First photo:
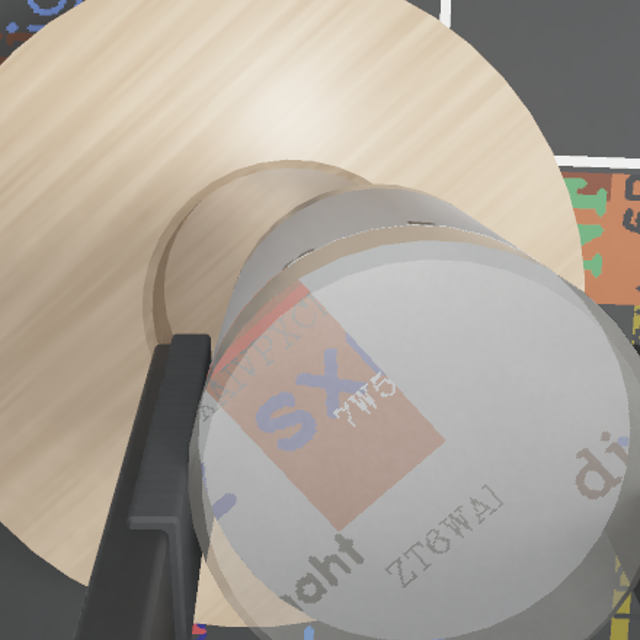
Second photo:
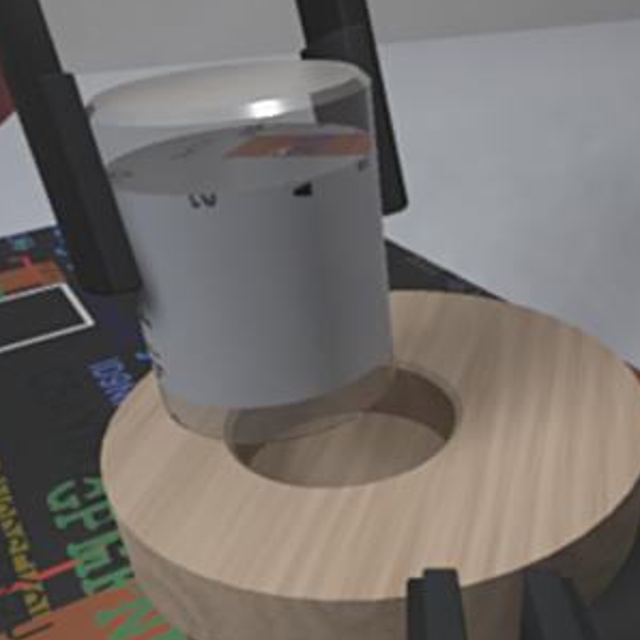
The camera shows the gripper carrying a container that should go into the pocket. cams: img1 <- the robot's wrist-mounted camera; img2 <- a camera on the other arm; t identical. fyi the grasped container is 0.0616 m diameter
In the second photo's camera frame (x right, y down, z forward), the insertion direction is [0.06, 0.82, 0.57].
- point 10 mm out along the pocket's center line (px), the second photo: (339, 383)
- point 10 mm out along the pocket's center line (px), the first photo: (291, 319)
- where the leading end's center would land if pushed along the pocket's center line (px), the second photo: (289, 435)
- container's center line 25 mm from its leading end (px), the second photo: (265, 295)
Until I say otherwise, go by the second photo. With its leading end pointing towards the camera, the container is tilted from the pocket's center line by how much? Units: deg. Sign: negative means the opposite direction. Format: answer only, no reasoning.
+1
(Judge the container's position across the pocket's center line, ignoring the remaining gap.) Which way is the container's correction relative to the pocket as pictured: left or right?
Right
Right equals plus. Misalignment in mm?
-16 mm
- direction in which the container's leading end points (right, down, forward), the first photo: [0.00, -0.11, 0.99]
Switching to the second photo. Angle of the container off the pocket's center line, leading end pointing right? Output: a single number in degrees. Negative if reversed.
+1
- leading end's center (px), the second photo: (281, 382)
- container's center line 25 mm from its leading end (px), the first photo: (387, 364)
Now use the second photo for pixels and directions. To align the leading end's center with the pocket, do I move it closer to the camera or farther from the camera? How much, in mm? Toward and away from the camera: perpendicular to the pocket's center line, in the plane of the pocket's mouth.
7 mm farther
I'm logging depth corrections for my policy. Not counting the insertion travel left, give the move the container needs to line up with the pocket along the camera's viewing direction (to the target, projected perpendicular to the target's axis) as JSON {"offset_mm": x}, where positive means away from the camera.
{"offset_mm": 7}
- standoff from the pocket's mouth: 17 mm
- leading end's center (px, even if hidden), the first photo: (373, 327)
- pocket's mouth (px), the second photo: (343, 413)
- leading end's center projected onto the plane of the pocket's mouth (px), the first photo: (366, 309)
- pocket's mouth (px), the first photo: (291, 308)
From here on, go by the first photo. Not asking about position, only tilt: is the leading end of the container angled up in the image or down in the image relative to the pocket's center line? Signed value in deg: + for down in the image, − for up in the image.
-1
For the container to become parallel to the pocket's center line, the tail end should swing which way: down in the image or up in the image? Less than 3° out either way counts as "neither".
neither
